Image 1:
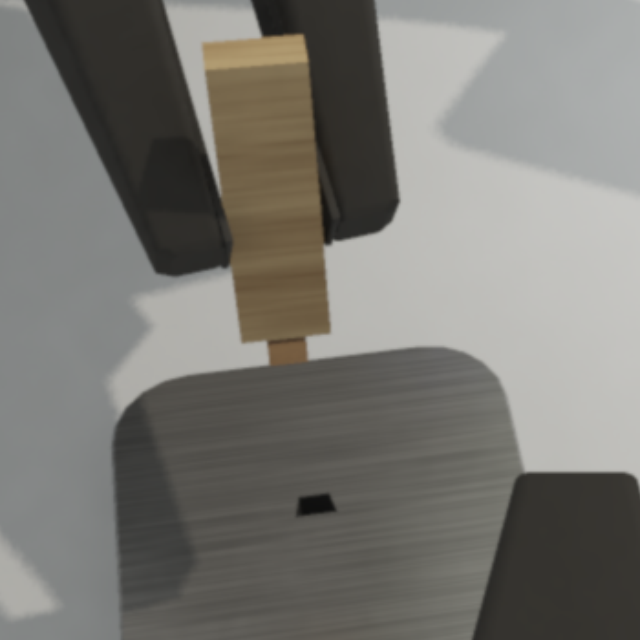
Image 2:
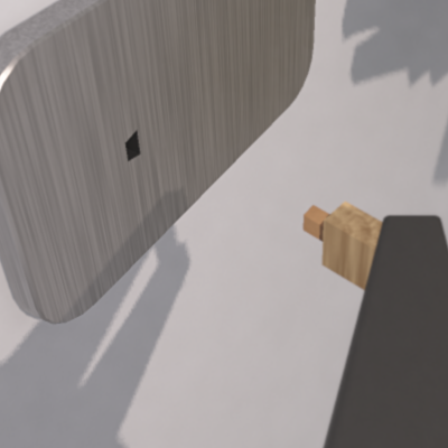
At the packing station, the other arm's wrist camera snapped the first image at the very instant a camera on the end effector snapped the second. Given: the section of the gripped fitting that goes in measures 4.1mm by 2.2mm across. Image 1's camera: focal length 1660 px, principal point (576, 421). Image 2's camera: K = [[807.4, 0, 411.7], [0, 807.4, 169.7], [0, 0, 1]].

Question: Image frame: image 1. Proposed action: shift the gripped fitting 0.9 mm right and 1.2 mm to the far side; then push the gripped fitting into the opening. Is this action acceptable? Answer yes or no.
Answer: No. Tilt the gripped fitting's back end 9 degrees to the near side, pivoting on its tip. Then make that move, and slide it straight in.
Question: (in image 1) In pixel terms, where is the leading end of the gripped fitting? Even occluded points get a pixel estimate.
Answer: (288, 357)
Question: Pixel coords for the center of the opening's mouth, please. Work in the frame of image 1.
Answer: (315, 504)
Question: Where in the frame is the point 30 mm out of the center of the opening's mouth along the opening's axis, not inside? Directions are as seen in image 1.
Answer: (295, 344)
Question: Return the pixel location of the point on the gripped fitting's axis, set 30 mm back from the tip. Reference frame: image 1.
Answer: (261, 116)
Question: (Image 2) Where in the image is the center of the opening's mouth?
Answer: (132, 147)
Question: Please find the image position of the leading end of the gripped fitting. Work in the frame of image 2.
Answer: (307, 218)
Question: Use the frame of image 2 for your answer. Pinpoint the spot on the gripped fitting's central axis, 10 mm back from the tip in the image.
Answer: (363, 251)
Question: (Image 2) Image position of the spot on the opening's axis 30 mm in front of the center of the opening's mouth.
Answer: (306, 220)
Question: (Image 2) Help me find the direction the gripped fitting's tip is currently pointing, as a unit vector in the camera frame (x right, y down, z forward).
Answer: [-0.83, -0.43, 0.35]
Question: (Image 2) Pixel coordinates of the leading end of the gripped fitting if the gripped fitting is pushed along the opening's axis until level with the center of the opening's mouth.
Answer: (138, 147)
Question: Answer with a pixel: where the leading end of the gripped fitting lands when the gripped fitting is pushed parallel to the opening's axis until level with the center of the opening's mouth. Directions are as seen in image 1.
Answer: (308, 514)
